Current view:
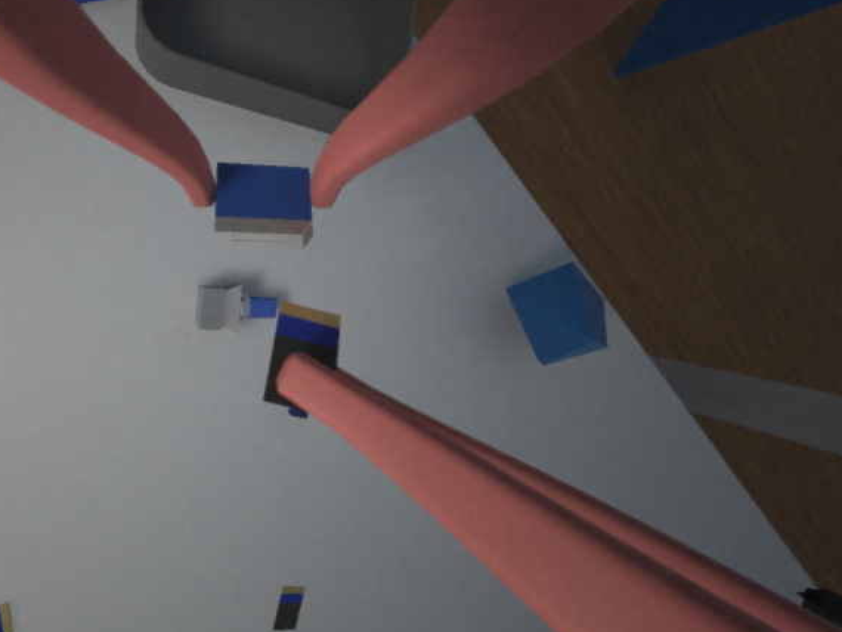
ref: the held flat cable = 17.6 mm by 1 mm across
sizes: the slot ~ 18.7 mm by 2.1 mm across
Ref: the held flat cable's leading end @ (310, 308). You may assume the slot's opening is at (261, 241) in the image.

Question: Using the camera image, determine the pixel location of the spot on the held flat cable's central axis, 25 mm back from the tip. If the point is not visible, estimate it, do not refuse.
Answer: (299, 398)
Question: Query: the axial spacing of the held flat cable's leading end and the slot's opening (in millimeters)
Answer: 21.9 mm
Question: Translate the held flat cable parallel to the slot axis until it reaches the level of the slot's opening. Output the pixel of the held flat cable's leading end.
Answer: (307, 236)
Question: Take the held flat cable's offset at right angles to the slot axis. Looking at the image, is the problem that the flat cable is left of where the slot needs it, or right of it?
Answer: It's right of it.
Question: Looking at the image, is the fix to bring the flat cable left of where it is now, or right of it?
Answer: The fix is to bring it left.
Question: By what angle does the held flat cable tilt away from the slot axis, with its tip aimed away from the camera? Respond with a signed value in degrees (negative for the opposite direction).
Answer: 19.5
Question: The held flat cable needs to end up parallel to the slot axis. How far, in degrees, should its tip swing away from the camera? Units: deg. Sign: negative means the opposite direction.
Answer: -19.5
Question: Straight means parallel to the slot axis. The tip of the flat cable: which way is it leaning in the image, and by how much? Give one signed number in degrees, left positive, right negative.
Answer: -10.1°
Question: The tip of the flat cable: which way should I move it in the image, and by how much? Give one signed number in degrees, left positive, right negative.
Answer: 10.1°
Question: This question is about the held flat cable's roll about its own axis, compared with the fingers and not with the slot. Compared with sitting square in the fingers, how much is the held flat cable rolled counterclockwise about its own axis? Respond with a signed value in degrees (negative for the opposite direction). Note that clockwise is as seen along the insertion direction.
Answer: -29.5
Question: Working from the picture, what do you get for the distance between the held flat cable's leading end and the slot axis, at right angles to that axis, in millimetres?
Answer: 14.5 mm
